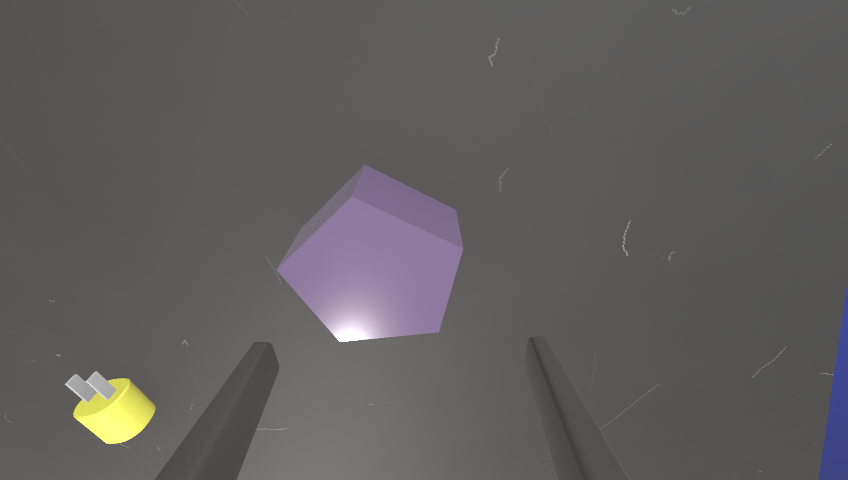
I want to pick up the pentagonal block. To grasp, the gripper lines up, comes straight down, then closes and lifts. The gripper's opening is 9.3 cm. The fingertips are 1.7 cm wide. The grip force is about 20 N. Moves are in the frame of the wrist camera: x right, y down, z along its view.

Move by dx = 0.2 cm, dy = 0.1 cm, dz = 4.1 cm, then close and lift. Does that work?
No

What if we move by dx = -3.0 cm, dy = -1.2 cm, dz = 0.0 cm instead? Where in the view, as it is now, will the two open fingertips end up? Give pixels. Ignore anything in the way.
(195, 321) and (445, 316)

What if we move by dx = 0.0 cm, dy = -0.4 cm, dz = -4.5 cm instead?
(194, 399) and (582, 392)

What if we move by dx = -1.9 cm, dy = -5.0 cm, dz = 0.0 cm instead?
(223, 220) and (473, 215)
